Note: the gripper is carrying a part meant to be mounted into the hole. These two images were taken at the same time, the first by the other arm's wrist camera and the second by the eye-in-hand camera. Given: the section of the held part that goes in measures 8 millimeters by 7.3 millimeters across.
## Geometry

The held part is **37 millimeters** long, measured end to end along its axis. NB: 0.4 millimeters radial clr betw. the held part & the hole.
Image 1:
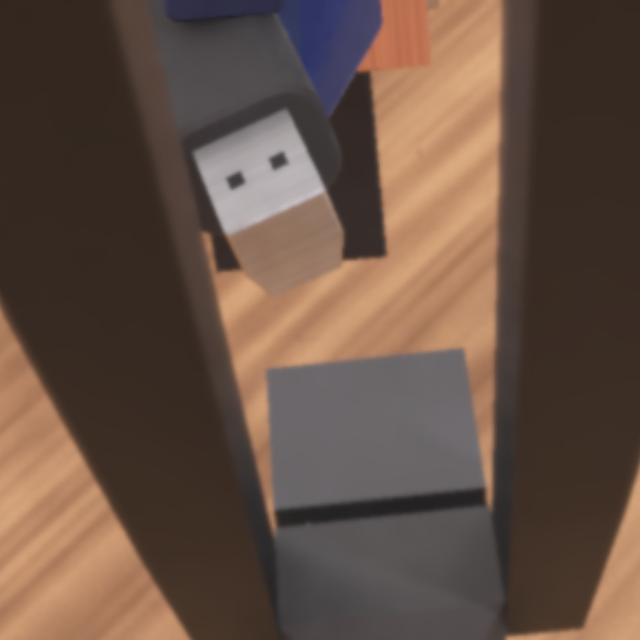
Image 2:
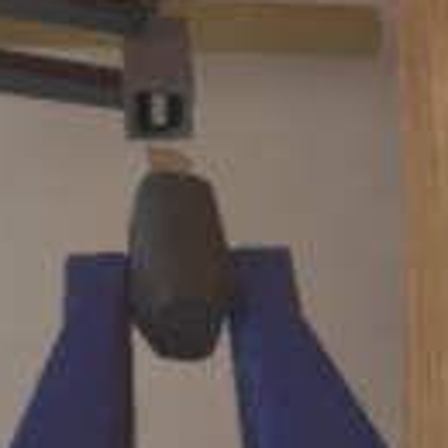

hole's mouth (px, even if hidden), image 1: (372, 427)
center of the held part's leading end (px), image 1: (292, 248)
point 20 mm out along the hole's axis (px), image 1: (352, 244)
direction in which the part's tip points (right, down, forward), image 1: [0.27, 0.66, -0.71]
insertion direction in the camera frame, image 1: [0.07, 0.72, -0.69]
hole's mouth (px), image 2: (158, 112)
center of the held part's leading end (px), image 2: (163, 170)
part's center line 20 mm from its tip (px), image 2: (175, 245)
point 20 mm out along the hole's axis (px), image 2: (163, 189)
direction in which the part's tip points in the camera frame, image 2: [-0.12, -0.57, 0.81]
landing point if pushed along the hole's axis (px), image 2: (159, 91)
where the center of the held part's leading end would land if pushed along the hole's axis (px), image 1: (305, 435)

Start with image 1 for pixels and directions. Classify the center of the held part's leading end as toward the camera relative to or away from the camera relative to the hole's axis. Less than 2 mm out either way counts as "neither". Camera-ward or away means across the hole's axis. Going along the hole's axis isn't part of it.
neither

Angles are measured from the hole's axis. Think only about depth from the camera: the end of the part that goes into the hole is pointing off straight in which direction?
Toward the camera

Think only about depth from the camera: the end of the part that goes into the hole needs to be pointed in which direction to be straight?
Away from the camera

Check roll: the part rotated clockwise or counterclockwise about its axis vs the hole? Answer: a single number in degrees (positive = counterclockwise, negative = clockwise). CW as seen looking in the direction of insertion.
-14

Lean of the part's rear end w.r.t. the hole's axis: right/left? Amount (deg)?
left, 12 degrees

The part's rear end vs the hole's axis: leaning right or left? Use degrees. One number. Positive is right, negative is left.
-12
